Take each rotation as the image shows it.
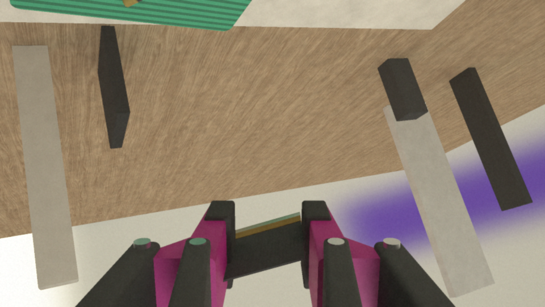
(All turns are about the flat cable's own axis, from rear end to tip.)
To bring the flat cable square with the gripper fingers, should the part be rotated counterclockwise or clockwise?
clockwise
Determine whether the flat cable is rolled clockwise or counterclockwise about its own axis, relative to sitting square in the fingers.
counterclockwise
